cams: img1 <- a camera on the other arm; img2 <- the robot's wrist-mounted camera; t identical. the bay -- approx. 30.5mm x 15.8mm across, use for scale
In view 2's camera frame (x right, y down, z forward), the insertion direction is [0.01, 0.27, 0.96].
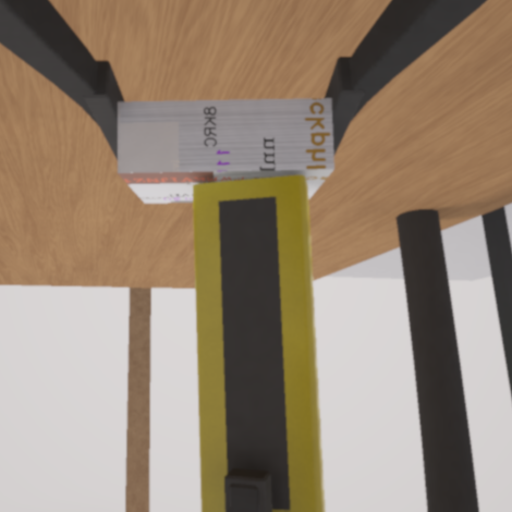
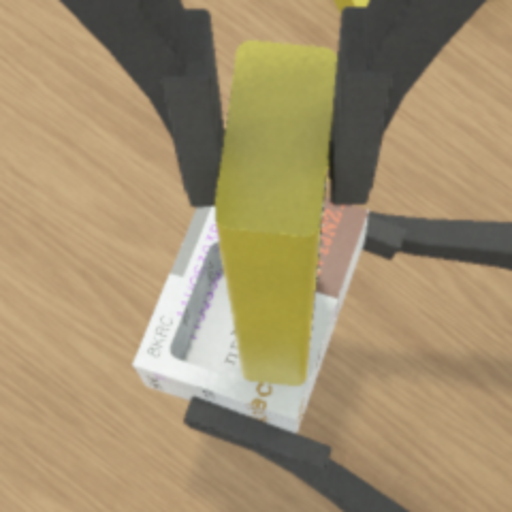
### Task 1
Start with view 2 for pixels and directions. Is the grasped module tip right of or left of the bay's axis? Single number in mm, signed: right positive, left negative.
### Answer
+12.7
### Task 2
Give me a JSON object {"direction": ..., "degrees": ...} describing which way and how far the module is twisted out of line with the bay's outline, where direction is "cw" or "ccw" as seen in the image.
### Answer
{"direction": "ccw", "degrees": 13}
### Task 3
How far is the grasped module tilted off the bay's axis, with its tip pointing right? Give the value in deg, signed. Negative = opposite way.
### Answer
-1
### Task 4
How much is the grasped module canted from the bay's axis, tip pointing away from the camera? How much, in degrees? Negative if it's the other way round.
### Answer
+1
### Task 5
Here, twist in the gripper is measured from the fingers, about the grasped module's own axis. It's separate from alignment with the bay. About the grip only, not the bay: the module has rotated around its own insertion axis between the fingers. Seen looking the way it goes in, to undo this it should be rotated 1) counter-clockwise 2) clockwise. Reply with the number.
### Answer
1
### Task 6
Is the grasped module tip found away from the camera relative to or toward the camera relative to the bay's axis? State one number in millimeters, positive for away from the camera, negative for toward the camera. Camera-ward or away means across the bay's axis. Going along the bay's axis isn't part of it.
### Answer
-6.1
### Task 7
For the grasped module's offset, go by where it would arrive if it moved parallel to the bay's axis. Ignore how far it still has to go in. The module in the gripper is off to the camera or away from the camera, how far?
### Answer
To the camera, 6.1 mm.
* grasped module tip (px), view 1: (251, 186)
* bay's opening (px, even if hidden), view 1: (250, 192)
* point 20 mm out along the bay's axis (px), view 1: (252, 259)
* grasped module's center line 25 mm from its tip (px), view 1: (255, 279)
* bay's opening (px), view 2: (221, 306)
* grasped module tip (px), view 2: (280, 321)
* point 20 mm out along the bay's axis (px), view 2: (214, 273)
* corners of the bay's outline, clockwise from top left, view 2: (212, 238), (276, 258), (231, 377), (165, 355)
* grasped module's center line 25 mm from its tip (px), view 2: (279, 282)
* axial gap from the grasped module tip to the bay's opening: 1.4 mm
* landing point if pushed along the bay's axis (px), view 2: (280, 323)
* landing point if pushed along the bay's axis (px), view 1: (251, 180)
